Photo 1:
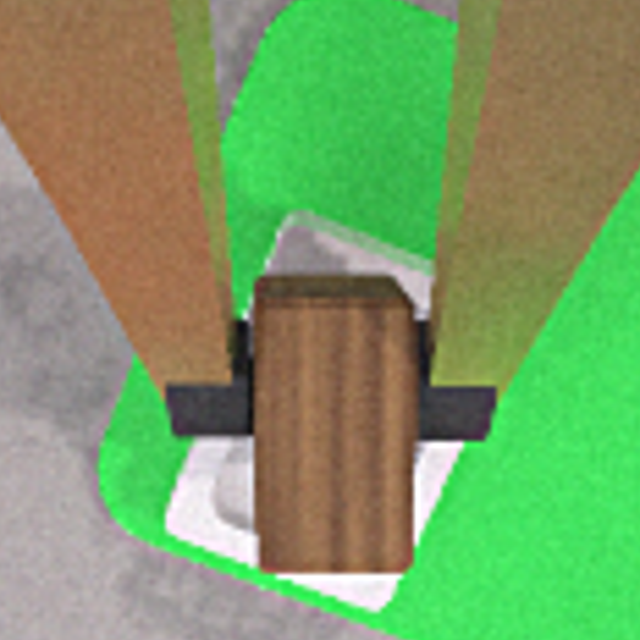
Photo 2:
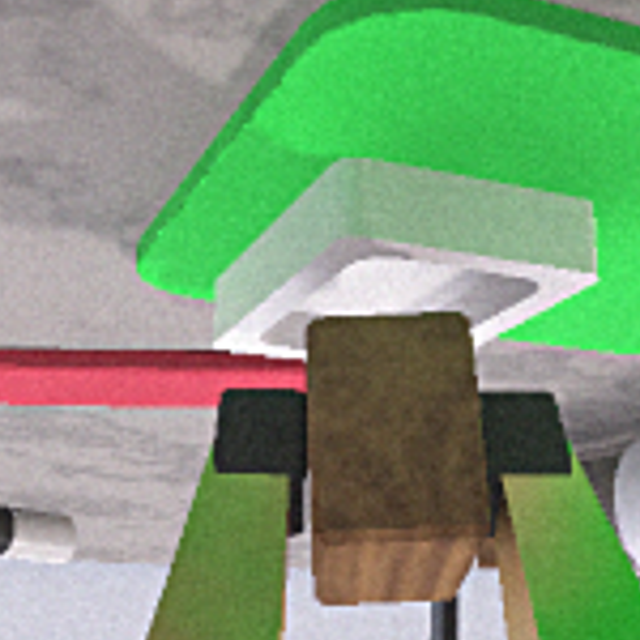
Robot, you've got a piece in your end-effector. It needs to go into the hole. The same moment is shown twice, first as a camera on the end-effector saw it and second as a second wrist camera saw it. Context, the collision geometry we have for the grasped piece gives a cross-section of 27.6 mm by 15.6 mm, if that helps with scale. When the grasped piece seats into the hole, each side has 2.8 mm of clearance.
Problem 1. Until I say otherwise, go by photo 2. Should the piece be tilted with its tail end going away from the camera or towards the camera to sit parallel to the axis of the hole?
away
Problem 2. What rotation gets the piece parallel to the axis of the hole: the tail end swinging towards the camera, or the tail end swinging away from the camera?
away
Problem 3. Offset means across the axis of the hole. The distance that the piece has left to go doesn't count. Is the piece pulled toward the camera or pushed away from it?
pulled
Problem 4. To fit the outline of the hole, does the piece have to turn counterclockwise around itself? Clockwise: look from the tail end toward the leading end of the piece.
no
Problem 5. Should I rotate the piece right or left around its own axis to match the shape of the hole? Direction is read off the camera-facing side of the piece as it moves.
right
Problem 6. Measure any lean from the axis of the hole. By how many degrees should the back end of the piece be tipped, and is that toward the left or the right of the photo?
4°, toward the left.
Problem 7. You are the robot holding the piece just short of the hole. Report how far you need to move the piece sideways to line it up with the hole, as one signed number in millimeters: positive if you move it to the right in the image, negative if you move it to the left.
+1.1 mm
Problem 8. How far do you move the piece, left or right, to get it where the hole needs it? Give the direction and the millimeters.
1.1 mm right
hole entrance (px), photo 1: (337,425)
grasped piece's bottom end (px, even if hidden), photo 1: (324,397)
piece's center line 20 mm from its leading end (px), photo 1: (335,437)
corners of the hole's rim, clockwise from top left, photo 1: (306,262), (479,331), (365,577), (201,515)
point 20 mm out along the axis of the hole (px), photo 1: (337,489)
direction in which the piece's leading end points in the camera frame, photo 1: [-0.05, -0.22, 0.97]
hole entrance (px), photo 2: (391,315)
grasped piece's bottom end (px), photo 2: (380,367)
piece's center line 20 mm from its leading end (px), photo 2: (393,557)
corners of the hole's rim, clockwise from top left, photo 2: (249,343), (364,253), (554,282), (411,363)
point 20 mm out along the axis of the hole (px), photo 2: (391,498)
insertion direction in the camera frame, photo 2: [0.03, -0.95, 0.31]
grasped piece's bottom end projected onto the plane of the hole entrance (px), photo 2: (380,298)
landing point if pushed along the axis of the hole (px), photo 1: (325,377)
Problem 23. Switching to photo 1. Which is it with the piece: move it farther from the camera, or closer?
Move it farther from the camera, 5.8 mm.
